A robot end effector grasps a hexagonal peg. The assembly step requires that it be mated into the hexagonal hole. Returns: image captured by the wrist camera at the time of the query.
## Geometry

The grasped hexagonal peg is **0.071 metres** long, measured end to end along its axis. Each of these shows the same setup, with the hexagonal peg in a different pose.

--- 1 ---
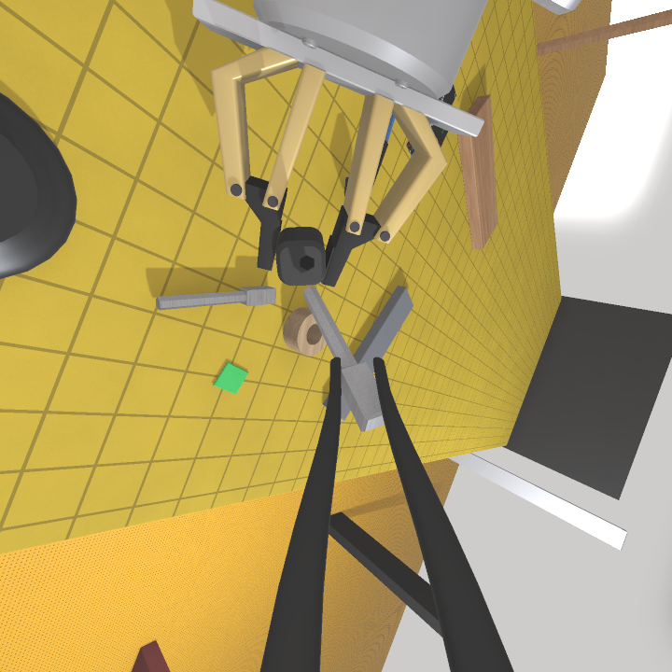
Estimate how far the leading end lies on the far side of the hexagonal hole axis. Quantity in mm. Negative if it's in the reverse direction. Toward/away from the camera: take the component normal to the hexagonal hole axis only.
11.4
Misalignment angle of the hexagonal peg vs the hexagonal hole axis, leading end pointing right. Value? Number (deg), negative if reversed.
-17
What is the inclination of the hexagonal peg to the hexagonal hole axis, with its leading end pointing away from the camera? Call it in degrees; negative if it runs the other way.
-13
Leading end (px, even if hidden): (309, 291)
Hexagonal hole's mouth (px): (306, 263)
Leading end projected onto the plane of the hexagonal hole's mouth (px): (309, 285)

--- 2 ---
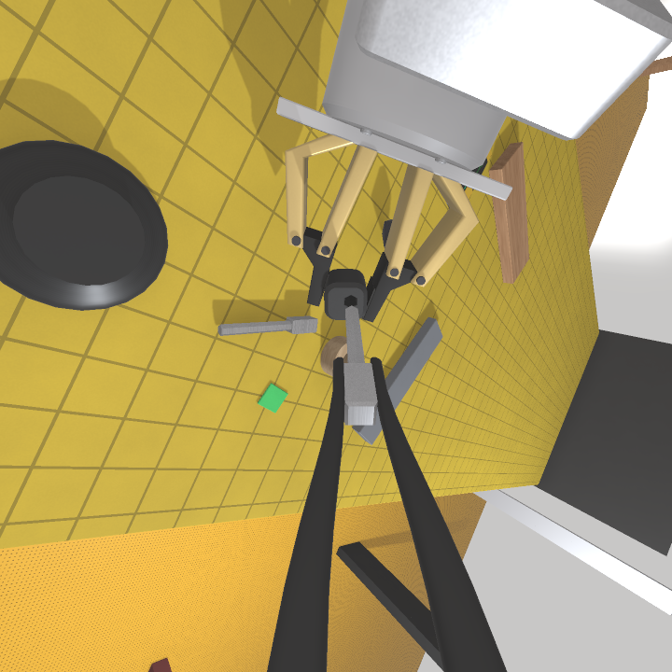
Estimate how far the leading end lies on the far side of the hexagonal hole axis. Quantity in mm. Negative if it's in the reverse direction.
0.0
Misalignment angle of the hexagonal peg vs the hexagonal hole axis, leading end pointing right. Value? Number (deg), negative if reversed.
0
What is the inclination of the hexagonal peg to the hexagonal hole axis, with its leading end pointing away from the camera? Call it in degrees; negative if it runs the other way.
0
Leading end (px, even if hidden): (351, 311)
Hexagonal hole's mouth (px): (350, 301)
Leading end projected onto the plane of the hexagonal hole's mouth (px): (350, 301)

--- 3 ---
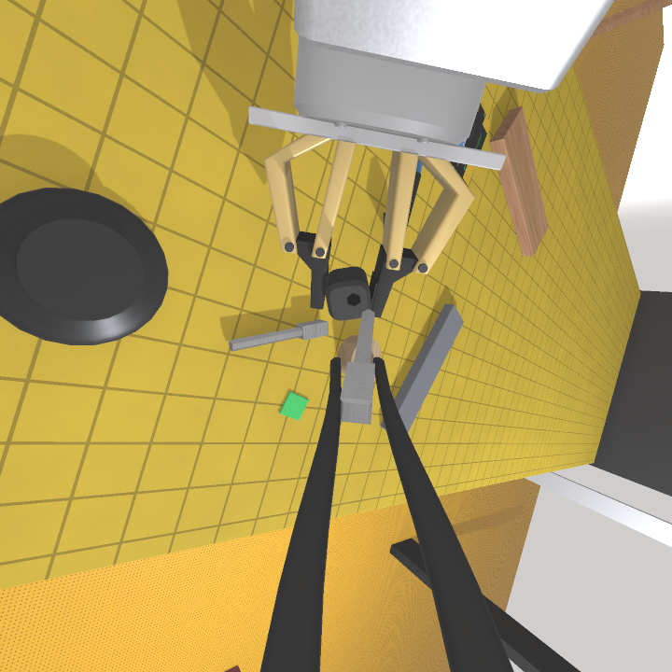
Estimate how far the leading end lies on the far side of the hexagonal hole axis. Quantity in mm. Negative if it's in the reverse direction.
5.3
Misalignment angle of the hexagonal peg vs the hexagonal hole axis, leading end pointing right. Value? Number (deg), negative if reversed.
8
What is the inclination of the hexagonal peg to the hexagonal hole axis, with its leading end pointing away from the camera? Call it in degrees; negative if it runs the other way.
4
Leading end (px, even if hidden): (368, 315)
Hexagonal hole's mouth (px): (353, 299)
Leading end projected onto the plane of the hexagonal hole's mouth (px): (367, 307)

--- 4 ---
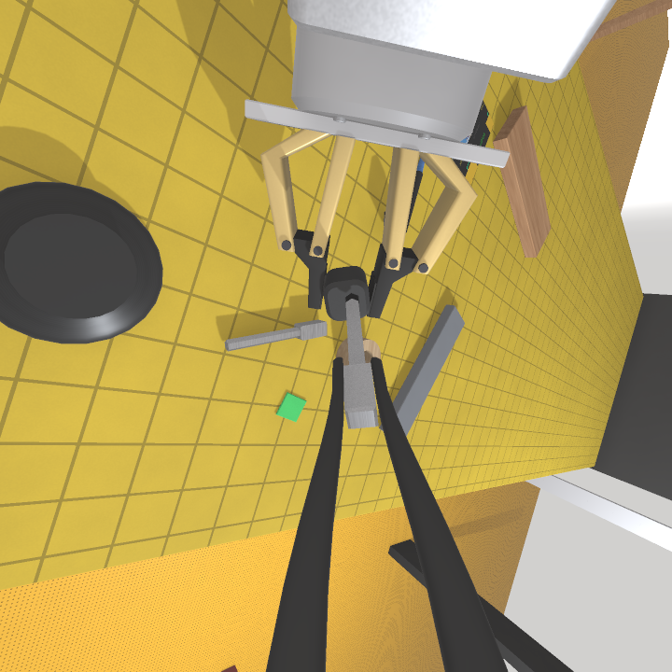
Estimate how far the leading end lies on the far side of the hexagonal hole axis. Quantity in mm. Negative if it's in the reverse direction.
0.1
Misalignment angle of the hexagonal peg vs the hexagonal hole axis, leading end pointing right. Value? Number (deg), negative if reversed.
0
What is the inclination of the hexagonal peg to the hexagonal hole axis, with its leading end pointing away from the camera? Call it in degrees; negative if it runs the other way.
-5
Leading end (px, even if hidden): (352, 304)
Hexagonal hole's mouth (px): (352, 300)
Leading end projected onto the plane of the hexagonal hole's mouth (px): (352, 300)

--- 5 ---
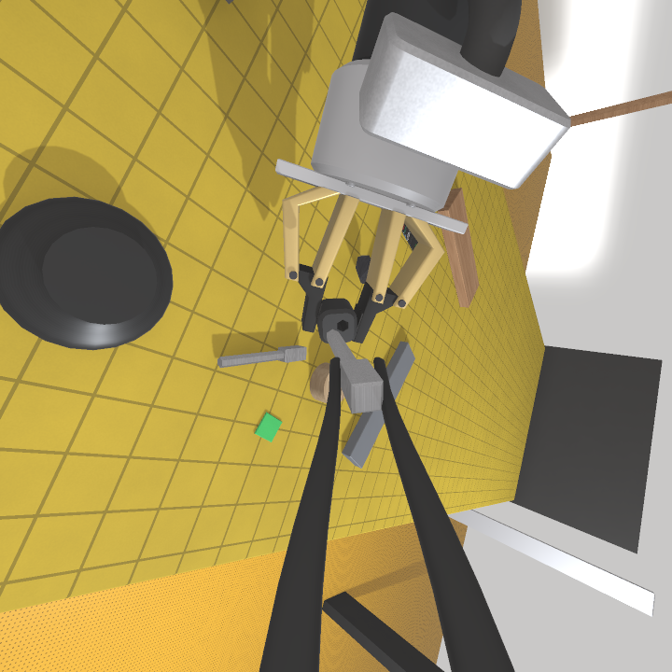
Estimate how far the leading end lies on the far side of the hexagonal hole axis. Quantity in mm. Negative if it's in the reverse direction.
-8.7
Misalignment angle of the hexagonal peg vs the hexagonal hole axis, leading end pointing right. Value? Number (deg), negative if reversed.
-4
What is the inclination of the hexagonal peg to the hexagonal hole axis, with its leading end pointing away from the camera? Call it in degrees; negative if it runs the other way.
8
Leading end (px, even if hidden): (332, 335)
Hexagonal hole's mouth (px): (342, 325)
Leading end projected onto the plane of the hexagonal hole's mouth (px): (327, 317)

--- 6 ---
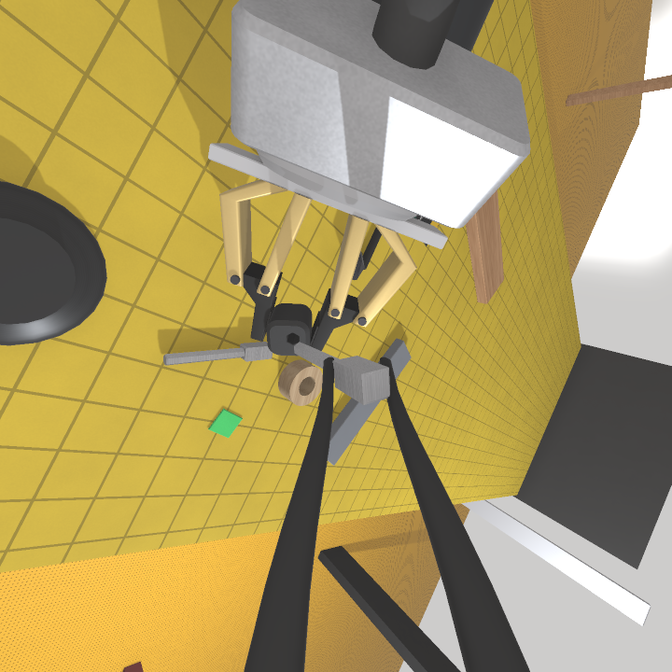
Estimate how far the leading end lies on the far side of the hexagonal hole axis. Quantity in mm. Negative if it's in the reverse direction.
-1.7
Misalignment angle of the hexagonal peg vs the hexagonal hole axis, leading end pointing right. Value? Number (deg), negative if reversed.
-20
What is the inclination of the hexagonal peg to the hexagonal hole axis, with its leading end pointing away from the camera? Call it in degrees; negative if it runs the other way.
28
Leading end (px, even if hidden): (299, 348)
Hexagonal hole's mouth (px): (292, 338)
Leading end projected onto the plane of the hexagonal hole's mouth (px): (301, 337)

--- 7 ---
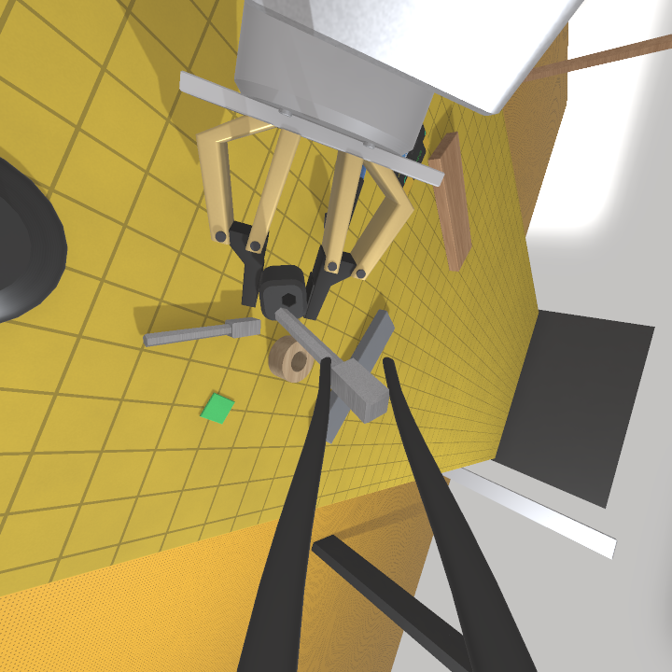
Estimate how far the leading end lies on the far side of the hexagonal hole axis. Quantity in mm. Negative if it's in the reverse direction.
3.0
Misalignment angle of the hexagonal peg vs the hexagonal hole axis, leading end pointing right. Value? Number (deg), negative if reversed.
-27
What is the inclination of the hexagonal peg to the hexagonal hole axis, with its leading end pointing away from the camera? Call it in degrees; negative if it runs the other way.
-1
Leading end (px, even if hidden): (280, 313)
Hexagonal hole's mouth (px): (288, 300)
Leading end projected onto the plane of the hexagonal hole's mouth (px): (280, 305)

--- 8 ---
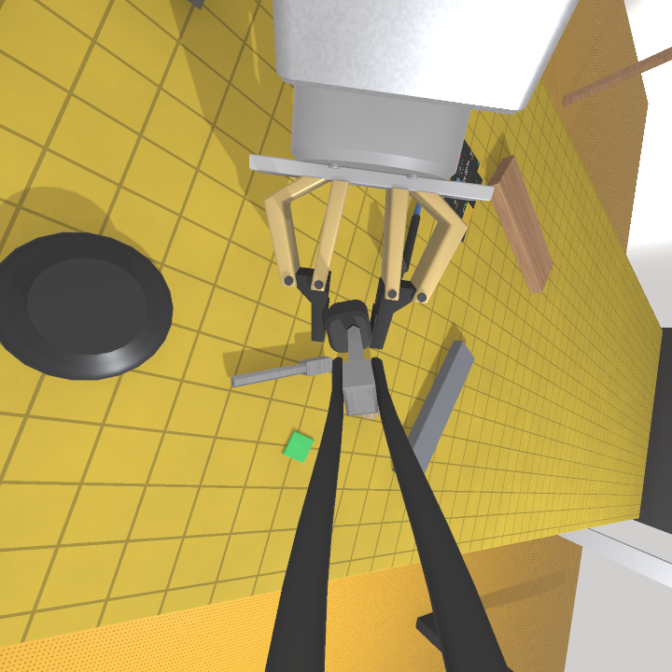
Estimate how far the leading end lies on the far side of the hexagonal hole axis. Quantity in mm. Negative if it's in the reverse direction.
-0.1
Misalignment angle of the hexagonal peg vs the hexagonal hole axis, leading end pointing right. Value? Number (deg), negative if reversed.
-1
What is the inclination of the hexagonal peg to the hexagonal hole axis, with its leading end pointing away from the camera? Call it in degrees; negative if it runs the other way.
5
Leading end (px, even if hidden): (353, 331)
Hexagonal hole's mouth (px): (353, 331)
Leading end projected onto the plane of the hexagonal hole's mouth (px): (353, 331)
